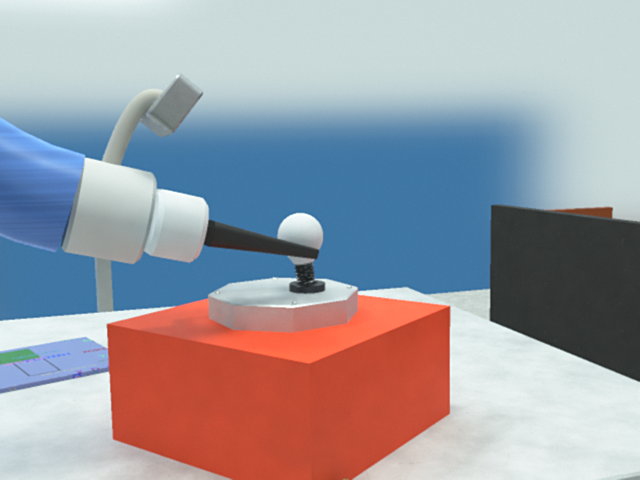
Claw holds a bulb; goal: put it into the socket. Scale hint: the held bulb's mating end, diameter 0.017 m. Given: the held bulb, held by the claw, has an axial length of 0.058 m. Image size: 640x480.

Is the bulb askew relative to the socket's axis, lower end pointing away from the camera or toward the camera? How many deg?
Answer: 0°
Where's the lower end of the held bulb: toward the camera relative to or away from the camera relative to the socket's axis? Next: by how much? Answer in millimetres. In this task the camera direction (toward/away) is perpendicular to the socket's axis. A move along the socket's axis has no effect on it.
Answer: Hard to tell from this view: somewhere between 8.0 mm toward and 11.0 mm away. A closer look or another angle would help.
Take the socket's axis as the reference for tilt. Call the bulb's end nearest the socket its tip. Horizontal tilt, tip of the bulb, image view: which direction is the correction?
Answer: Left
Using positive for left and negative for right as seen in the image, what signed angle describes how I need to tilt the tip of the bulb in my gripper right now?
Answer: 6°
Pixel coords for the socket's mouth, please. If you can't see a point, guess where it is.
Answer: (307, 282)
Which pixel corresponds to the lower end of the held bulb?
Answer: (305, 281)
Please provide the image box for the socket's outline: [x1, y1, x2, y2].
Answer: [296, 281, 317, 284]
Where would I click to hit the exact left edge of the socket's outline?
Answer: (296, 283)
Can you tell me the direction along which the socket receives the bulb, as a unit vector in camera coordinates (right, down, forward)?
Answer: [0.02, 0.99, 0.12]
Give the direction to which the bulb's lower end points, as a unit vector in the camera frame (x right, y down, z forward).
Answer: [0.12, 0.98, 0.13]
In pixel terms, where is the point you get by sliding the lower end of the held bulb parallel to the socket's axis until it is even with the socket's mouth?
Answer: (305, 283)
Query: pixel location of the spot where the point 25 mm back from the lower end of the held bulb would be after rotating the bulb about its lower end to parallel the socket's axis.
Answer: (305, 252)
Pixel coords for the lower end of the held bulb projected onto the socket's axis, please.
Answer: (307, 281)
